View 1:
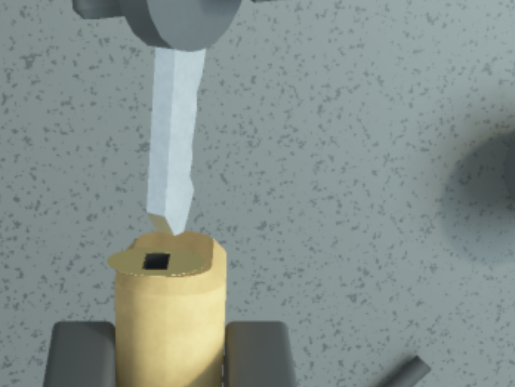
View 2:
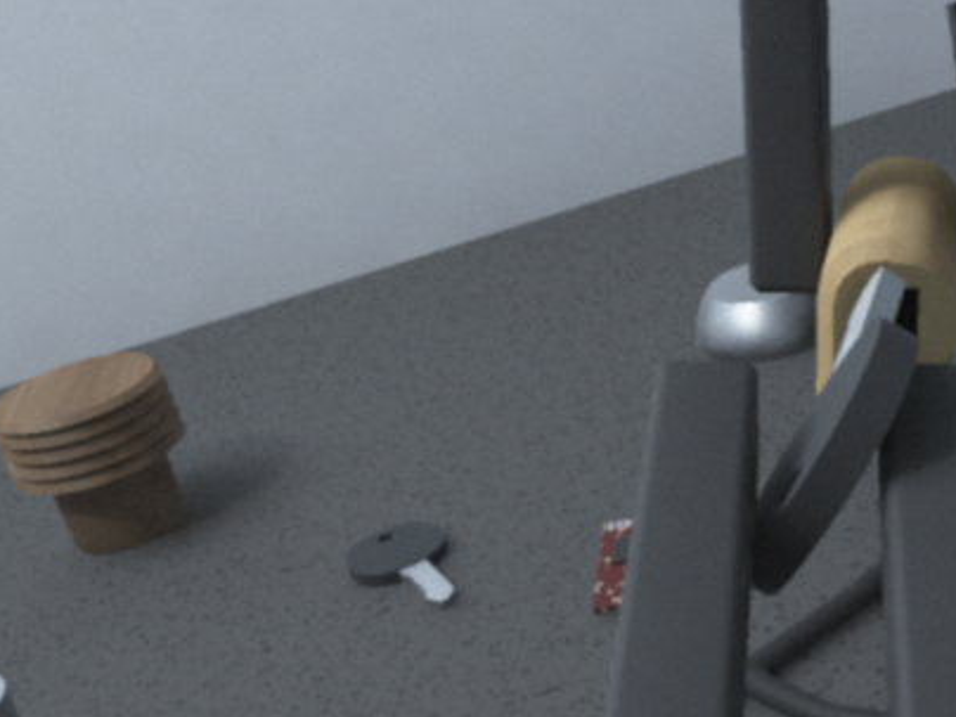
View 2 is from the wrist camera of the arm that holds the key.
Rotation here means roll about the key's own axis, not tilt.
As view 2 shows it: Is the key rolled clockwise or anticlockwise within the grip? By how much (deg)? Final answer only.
clockwise, 29°
